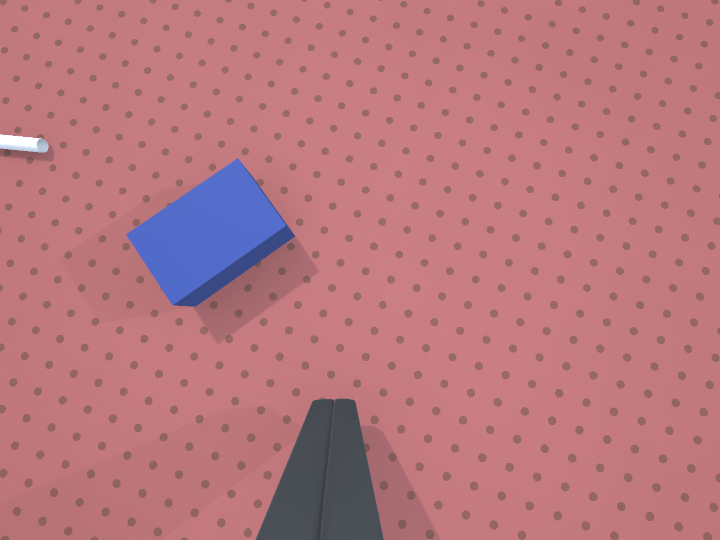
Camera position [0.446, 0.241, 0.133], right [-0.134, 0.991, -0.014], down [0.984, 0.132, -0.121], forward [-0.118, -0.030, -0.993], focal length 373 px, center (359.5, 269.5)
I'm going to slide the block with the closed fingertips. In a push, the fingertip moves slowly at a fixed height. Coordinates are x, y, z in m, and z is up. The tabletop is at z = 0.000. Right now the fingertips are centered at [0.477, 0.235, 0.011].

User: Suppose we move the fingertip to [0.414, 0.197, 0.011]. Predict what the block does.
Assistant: It slides, and turns counterclockwise by about 40° (seen from above).

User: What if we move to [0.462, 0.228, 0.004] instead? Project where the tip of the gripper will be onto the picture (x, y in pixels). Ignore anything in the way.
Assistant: [322, 356]
